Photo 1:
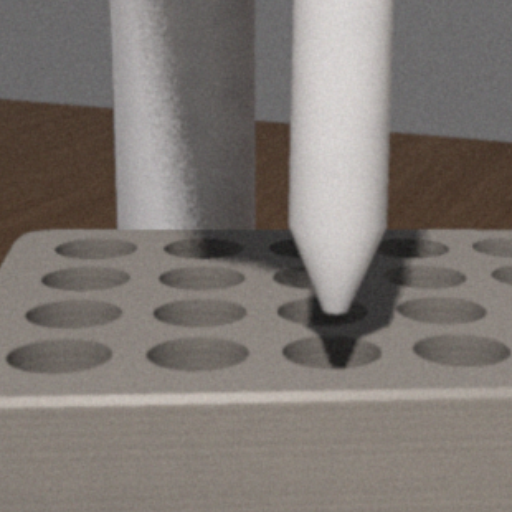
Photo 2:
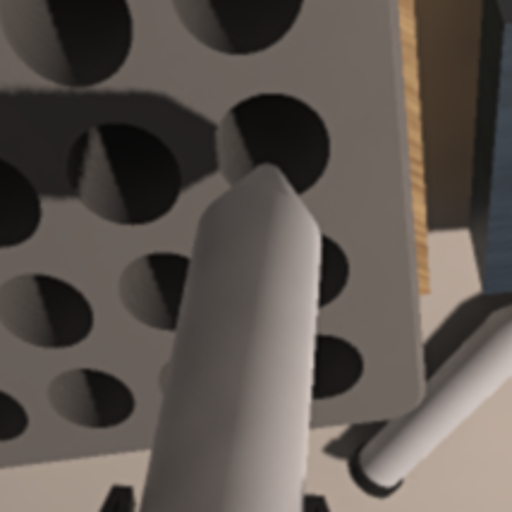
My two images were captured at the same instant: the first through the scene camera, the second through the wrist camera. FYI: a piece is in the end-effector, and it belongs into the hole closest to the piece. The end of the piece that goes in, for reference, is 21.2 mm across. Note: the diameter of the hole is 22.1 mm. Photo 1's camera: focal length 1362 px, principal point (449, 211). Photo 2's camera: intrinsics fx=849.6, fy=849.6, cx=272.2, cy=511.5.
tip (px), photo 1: (335, 310)
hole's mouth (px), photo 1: (332, 351)
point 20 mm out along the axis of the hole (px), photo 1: (334, 264)
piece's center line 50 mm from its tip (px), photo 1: (341, 83)
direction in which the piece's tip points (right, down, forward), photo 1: [-0.04, 0.99, 0.16]
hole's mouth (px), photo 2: (272, 150)
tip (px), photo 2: (267, 177)
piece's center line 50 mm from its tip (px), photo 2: (240, 375)
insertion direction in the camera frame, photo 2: [0.00, -0.81, 0.58]
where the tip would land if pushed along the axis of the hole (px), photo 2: (267, 148)
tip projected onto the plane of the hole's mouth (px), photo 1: (334, 350)
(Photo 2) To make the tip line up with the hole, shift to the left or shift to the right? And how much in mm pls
right, 0.8 mm
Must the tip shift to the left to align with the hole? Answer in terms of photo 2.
no
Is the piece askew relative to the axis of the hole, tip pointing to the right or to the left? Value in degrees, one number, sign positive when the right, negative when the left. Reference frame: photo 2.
4
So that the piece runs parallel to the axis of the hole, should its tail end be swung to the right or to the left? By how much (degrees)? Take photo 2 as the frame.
right, 4°
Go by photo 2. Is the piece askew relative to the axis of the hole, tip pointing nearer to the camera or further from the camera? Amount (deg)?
0°
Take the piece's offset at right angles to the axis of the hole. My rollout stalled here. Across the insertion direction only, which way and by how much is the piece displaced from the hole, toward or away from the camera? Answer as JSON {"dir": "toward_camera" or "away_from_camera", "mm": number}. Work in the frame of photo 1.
{"dir": "away_from_camera", "mm": 0.8}
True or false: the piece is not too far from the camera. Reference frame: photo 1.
False
